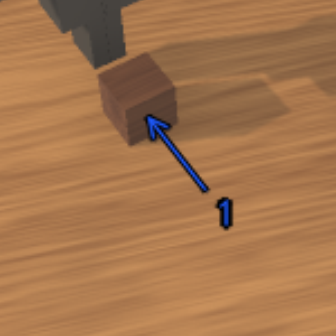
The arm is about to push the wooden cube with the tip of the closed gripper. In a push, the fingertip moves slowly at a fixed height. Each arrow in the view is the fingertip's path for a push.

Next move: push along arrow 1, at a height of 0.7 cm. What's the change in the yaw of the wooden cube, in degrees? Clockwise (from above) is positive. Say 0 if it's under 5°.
0
